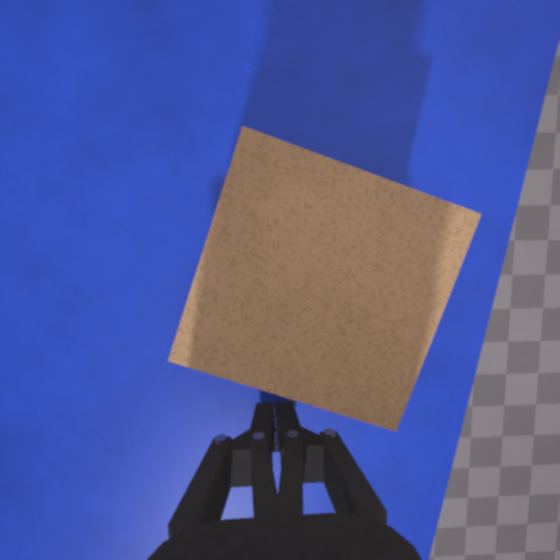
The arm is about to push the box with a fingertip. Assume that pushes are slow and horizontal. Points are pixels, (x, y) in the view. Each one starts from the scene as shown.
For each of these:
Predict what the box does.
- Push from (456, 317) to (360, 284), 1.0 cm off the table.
It slides along with almost no turn.
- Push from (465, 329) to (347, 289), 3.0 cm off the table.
It slides along with almost no turn.
